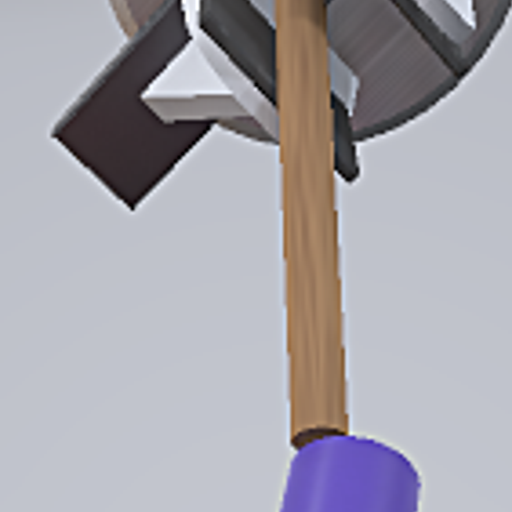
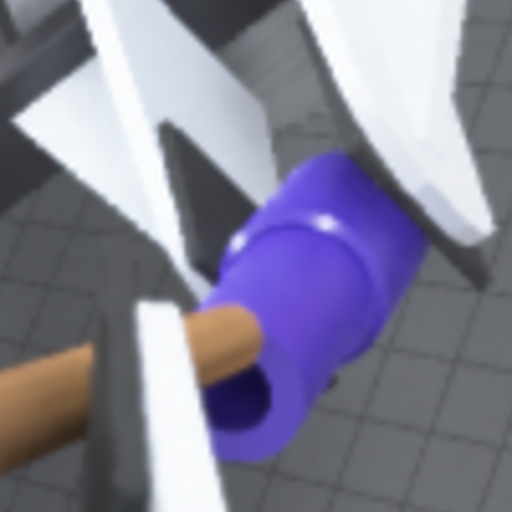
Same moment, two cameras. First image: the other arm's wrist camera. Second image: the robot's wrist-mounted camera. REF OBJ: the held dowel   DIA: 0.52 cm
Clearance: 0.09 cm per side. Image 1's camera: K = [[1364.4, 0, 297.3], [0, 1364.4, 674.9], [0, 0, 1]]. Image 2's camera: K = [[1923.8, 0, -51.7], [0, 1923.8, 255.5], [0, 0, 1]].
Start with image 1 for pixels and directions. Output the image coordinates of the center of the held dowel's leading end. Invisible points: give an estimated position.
(320, 441)
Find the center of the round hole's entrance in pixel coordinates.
(354, 480)
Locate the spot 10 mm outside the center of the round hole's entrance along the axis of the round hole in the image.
(370, 399)
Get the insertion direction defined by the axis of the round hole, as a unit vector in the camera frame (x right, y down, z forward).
[-0.17, 0.85, -0.50]
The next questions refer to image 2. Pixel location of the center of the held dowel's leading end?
(229, 337)
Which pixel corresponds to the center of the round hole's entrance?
(228, 391)
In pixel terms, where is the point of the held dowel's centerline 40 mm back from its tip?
(53, 403)
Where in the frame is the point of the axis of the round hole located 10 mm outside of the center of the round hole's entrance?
(188, 445)
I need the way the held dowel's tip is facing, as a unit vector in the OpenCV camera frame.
[0.39, -0.06, 0.92]
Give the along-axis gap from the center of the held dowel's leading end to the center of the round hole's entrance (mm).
0.9 mm
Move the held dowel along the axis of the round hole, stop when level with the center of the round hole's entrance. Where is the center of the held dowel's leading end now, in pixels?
(233, 333)
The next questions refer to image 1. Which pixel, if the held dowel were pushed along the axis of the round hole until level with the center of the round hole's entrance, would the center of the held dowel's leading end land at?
(318, 449)
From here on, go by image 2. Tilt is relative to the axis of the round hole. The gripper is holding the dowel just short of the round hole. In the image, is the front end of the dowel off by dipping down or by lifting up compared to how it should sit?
down
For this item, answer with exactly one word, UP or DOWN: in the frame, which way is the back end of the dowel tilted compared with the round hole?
UP
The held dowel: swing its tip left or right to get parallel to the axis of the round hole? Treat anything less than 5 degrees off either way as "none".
none
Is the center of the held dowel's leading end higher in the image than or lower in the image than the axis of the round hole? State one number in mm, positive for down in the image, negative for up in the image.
-5.0
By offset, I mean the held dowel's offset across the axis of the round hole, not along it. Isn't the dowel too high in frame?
Yes
